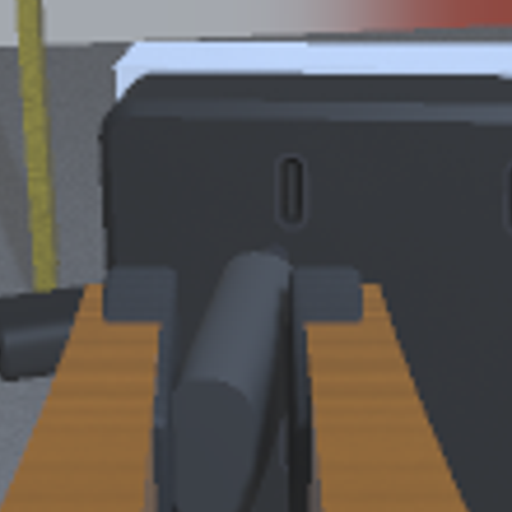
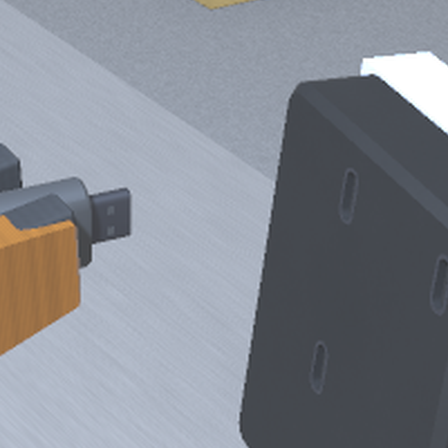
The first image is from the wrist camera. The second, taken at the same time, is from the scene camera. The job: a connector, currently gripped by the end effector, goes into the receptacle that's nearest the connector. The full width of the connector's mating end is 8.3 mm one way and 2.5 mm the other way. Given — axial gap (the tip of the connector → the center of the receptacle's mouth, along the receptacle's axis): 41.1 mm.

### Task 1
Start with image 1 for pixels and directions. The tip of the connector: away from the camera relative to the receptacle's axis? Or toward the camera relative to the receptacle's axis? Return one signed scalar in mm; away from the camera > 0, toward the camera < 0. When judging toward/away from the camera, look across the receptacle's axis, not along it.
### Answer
-6
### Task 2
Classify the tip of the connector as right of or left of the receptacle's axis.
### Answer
right
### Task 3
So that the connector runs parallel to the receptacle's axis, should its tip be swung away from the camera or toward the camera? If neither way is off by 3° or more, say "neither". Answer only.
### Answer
away
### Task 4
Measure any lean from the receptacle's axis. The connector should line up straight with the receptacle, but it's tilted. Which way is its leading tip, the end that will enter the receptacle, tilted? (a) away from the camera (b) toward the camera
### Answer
b
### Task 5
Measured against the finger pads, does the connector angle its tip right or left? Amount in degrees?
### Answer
right, 12°
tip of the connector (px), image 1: (276, 282)
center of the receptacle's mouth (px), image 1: (291, 192)
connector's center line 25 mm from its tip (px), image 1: (219, 434)
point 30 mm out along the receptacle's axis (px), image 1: (258, 285)
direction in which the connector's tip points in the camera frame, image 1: [0.21, -0.44, 0.88]
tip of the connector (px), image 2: (129, 211)
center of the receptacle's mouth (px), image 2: (348, 196)
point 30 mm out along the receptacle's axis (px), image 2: (182, 219)
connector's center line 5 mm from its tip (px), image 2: (97, 218)
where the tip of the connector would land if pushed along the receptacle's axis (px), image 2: (363, 179)
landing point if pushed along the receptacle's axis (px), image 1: (318, 153)
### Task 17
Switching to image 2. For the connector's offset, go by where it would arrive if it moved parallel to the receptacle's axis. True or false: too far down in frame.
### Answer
False
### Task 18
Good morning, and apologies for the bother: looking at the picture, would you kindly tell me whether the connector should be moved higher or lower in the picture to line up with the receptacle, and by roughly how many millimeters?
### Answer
Lower, by 2 mm
